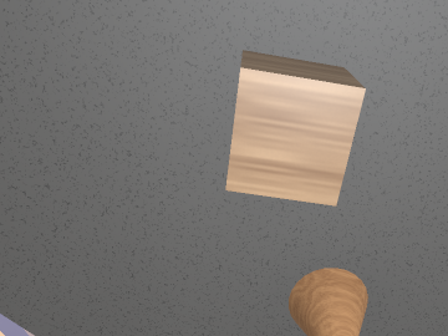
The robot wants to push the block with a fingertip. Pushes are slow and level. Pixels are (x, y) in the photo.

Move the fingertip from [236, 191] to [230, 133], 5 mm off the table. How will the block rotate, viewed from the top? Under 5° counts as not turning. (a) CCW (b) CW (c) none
b
